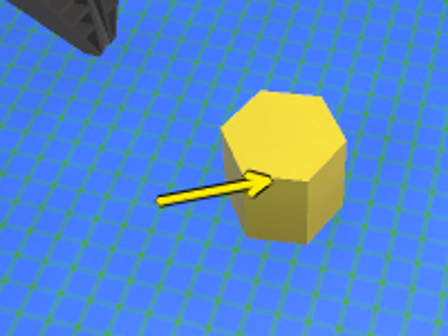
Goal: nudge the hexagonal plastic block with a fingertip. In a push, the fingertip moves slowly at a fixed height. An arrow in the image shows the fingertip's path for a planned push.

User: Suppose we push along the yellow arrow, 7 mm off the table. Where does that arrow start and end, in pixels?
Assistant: From (160, 201) to (267, 180)

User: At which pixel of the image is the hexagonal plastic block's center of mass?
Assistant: (283, 167)

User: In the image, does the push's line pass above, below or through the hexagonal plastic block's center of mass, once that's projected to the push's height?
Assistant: Above it

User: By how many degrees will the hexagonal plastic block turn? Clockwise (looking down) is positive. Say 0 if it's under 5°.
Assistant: 25
